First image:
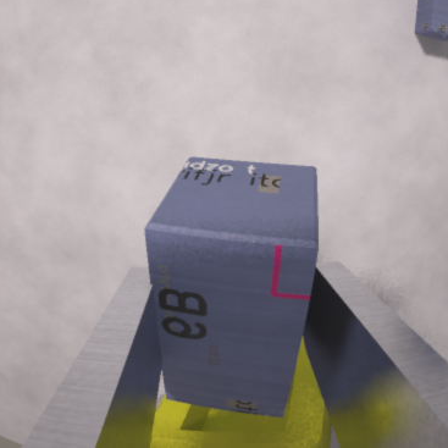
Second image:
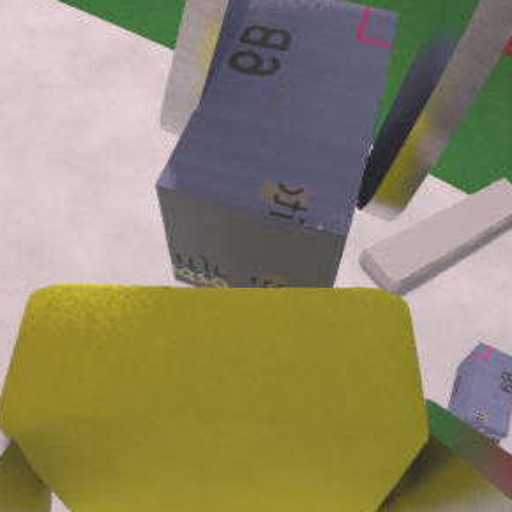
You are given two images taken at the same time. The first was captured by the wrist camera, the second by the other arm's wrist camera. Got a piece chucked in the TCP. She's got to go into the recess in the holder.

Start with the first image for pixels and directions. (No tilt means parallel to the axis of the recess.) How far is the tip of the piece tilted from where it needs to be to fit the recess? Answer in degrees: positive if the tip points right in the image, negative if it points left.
-12°

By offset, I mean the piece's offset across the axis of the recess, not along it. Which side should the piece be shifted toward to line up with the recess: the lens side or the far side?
the far side

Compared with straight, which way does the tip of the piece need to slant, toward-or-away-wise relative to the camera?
Toward the camera

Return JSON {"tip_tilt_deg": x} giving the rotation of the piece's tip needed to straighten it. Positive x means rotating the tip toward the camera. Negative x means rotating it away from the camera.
{"tip_tilt_deg": 16}

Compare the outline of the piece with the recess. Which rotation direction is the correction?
Clockwise

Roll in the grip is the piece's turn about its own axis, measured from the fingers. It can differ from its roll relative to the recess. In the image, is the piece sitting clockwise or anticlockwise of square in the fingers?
clockwise

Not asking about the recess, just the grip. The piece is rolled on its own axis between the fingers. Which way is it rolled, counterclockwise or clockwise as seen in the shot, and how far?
Clockwise, 13°

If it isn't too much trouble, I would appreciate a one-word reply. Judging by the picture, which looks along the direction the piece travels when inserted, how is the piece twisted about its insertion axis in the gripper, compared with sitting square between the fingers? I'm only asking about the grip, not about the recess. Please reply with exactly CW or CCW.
CW
